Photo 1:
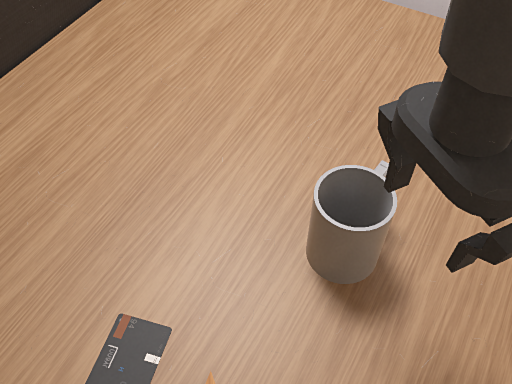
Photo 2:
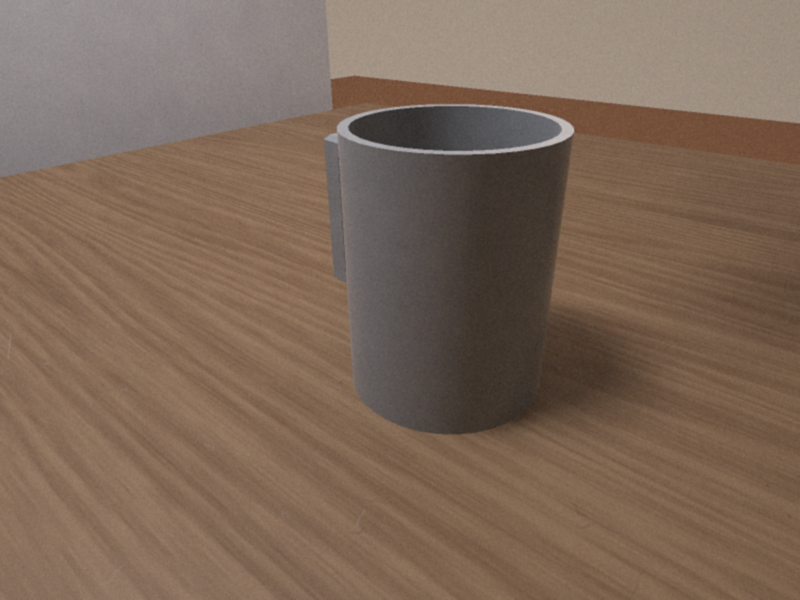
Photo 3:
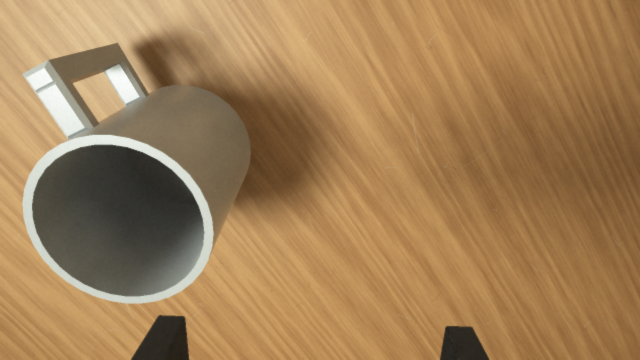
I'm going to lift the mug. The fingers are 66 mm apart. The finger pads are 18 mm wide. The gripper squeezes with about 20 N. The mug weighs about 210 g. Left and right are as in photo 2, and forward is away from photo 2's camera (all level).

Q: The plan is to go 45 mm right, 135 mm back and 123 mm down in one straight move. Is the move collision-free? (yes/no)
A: yes
